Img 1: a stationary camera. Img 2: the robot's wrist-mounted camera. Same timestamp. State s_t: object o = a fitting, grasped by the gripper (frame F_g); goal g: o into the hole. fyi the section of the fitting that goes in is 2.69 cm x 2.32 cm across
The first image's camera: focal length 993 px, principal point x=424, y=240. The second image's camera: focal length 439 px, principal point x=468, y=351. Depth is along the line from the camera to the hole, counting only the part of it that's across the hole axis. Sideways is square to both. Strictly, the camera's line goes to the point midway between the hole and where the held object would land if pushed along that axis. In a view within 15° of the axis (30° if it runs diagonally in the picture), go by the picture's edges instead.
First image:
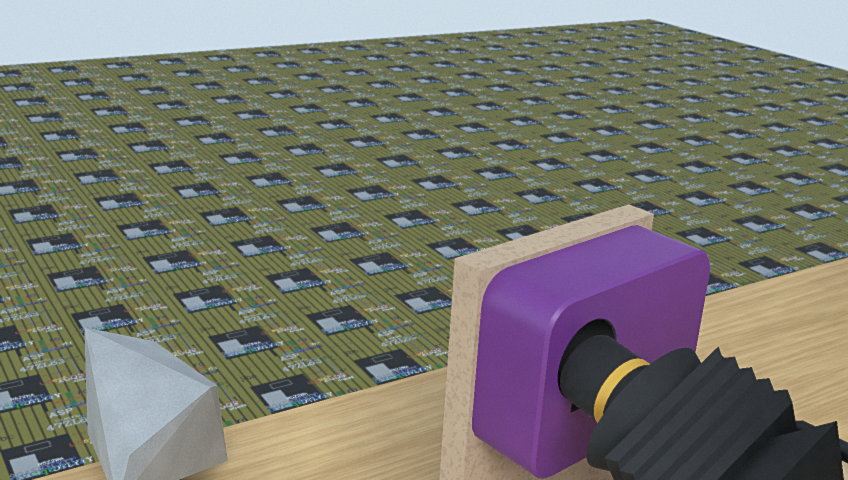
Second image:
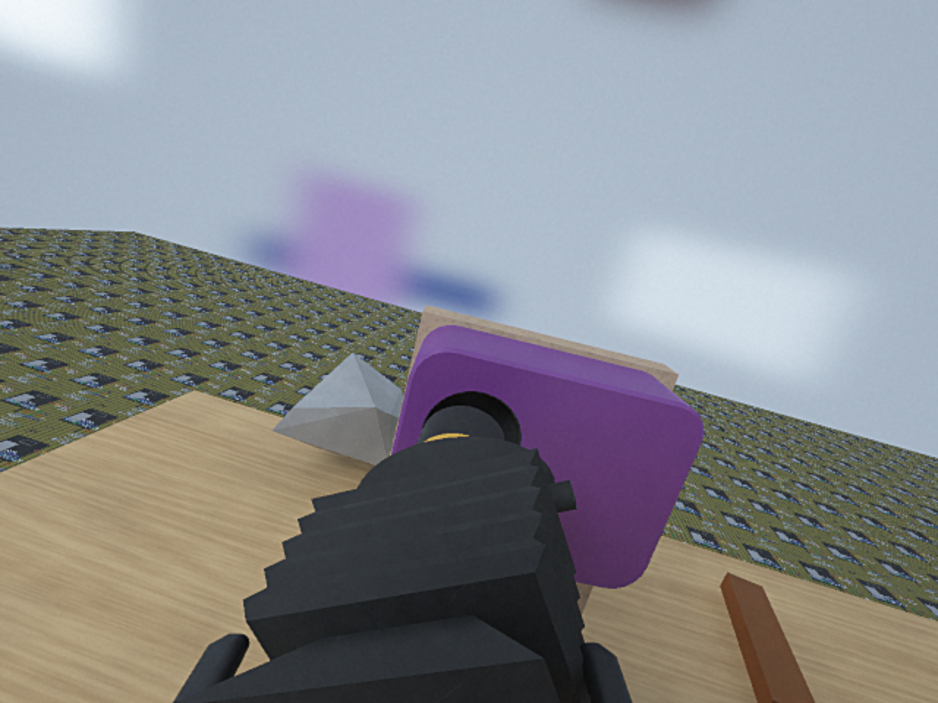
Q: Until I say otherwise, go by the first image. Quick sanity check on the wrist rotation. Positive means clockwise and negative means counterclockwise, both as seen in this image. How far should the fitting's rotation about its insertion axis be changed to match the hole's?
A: 32°
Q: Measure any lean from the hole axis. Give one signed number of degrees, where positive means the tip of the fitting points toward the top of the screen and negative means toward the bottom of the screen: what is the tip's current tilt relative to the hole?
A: 7
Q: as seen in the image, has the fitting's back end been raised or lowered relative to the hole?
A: it's been lowered.
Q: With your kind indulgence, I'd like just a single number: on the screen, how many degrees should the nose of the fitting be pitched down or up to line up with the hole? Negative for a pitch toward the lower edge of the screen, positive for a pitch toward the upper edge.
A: -7°
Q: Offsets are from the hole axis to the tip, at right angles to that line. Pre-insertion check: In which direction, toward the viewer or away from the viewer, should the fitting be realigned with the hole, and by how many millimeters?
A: Away from the viewer, 1.0 mm
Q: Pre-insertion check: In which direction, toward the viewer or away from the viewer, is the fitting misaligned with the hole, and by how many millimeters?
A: Toward the viewer, 1.0 mm
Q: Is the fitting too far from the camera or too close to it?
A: Too close to the camera, by 1.0 mm.
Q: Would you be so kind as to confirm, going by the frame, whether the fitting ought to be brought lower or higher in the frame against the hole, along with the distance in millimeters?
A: Higher, 2.0 mm
